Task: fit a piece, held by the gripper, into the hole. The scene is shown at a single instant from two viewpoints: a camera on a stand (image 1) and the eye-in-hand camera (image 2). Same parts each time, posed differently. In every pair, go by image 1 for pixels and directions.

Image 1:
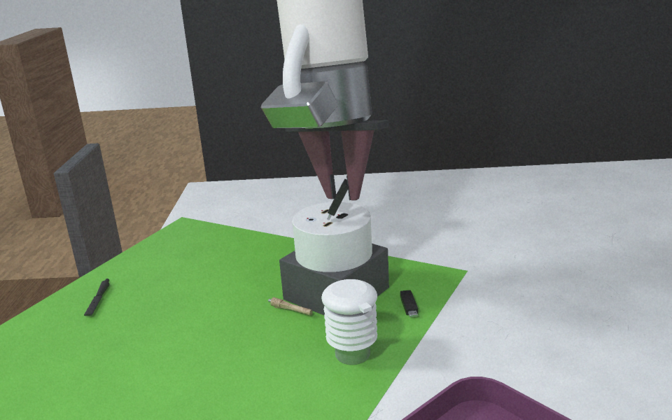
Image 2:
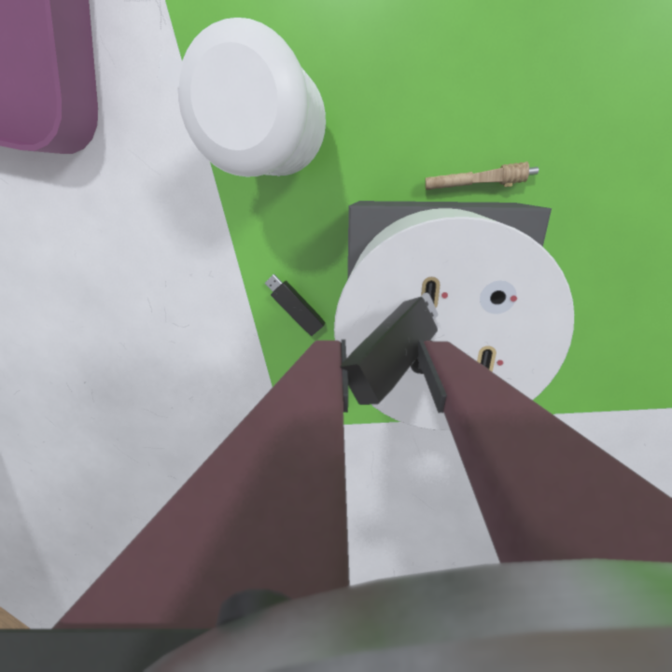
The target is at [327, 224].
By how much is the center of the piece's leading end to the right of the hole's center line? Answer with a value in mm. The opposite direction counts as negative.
1.2
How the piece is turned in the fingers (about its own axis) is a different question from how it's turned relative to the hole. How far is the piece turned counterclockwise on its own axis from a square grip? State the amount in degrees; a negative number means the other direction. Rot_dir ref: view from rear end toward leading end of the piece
35
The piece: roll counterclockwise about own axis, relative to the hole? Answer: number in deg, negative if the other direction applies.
30
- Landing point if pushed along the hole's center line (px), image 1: [329, 223]

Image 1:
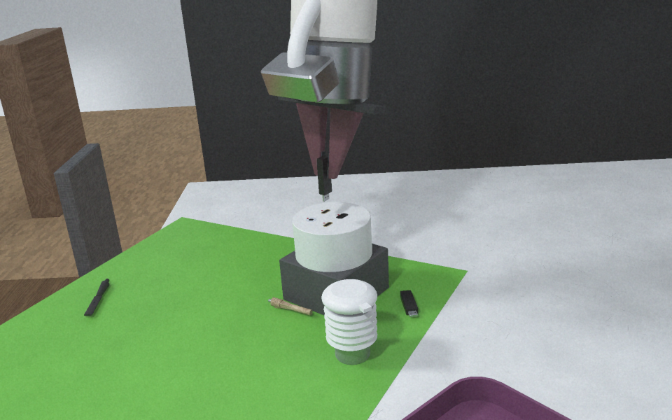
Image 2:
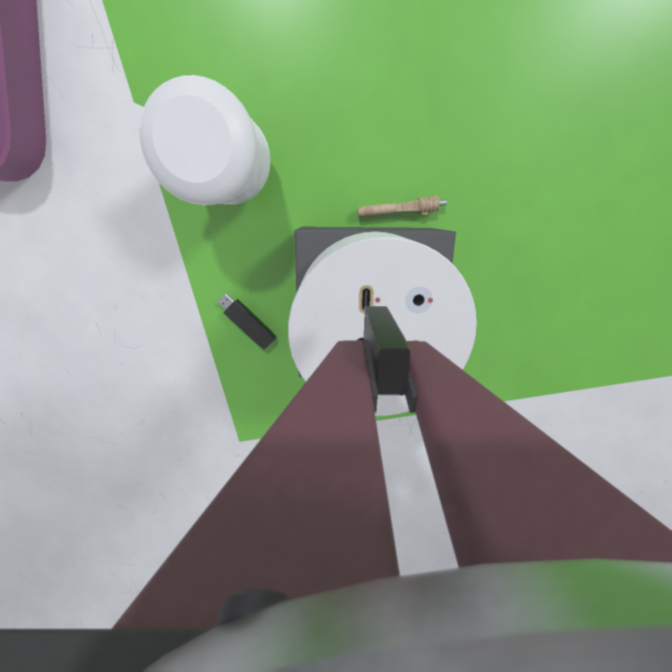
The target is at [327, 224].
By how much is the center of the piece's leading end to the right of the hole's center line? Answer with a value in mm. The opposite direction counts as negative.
0.0
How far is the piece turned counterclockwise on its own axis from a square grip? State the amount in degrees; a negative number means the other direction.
0
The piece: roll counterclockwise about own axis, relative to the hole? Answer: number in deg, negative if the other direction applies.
0
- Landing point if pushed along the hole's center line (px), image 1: [327, 224]

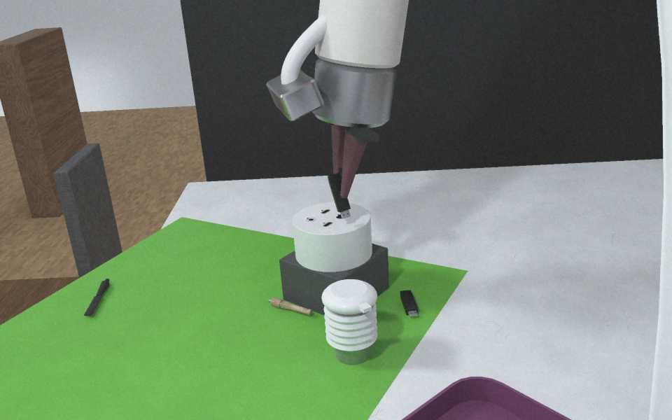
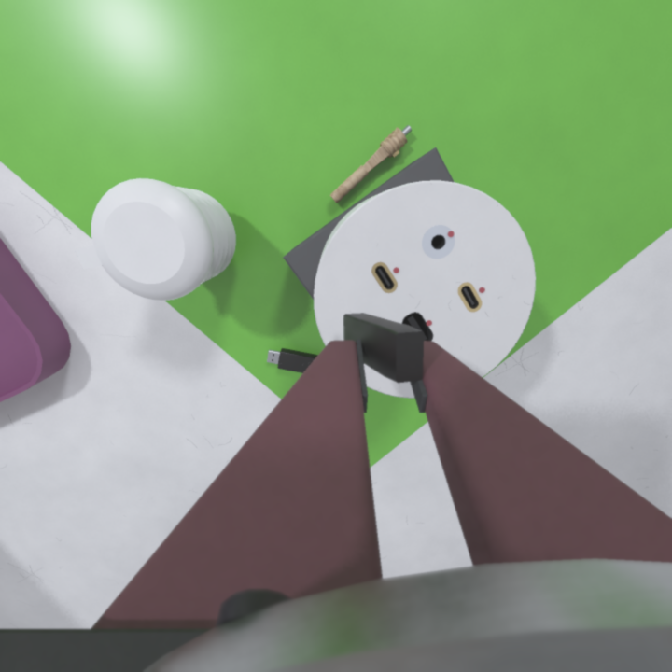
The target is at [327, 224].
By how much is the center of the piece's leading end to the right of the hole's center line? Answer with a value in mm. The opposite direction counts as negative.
17.5
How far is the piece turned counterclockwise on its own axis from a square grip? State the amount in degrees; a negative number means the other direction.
1
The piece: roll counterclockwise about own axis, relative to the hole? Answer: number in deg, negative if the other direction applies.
-35
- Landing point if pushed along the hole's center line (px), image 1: [346, 226]

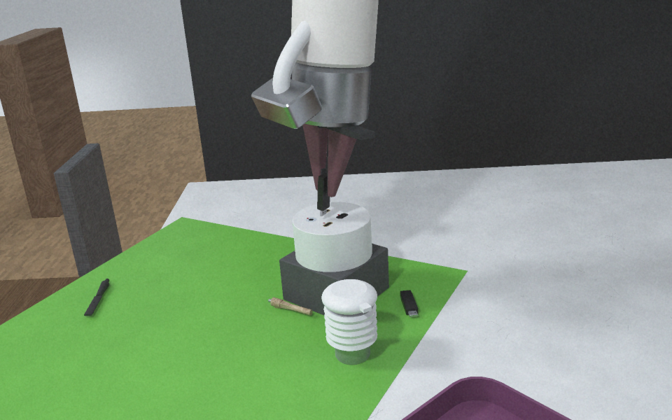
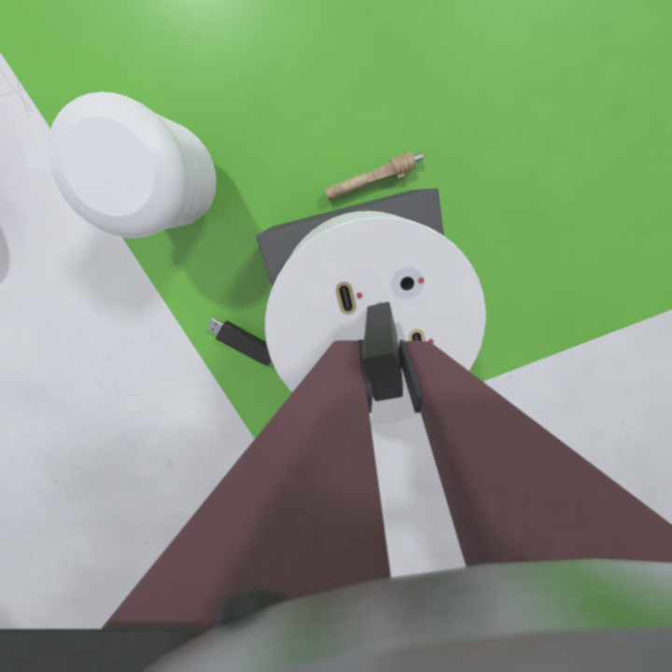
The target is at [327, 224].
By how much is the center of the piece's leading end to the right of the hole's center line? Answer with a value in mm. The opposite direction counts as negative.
-3.7
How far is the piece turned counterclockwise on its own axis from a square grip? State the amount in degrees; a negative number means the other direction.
16
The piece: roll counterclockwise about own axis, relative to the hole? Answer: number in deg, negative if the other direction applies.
2
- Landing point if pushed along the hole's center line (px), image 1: [323, 219]
